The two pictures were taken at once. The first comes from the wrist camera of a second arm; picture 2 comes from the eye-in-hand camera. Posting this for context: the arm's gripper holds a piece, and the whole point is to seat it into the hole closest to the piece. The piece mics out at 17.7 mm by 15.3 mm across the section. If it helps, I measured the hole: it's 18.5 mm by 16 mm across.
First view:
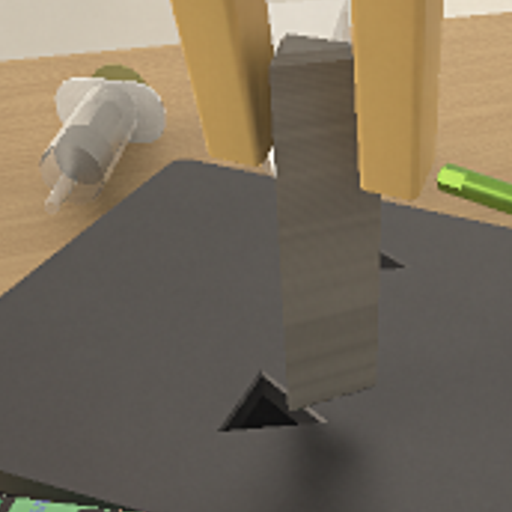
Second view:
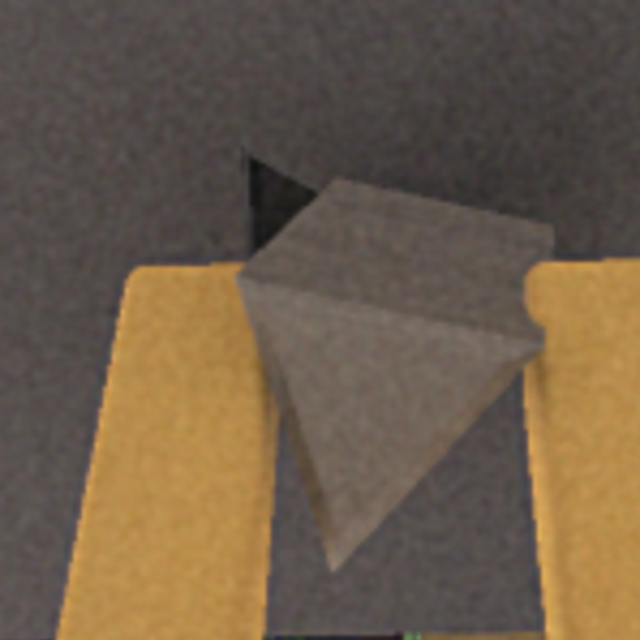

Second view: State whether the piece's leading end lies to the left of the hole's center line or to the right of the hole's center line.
right
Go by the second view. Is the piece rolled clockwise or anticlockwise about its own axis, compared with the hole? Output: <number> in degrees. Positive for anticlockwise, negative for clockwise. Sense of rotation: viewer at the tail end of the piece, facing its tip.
17
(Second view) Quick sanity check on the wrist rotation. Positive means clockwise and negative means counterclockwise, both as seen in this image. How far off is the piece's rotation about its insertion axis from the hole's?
-17°
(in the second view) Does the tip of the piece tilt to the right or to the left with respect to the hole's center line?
right
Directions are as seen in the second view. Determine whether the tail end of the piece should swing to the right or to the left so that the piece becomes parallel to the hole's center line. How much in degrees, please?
5° right
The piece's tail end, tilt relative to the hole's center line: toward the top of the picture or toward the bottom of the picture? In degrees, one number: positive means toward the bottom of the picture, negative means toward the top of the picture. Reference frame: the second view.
-4
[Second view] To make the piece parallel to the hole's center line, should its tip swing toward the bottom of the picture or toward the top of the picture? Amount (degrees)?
4° up
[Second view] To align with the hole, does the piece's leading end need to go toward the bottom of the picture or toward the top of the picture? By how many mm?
1.5 mm down
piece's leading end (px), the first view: [320, 389]
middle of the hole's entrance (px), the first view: [269, 406]
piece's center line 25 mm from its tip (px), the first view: [317, 260]
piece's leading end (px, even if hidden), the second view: [432, 262]
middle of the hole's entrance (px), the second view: [315, 264]
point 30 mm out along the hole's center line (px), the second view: [301, 352]
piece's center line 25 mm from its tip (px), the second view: [409, 311]
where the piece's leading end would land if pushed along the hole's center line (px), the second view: [431, 247]
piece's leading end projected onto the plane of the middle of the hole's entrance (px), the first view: [319, 415]
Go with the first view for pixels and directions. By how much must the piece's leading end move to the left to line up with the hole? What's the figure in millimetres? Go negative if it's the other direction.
9.5
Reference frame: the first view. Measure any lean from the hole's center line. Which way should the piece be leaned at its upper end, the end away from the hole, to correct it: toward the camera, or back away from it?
Toward the camera
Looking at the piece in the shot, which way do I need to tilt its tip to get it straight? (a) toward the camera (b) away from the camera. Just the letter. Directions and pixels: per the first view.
b
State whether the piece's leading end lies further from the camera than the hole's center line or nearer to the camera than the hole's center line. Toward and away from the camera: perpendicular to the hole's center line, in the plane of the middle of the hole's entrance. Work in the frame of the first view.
nearer
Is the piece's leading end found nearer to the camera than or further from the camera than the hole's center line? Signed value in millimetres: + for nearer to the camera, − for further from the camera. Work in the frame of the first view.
2.2
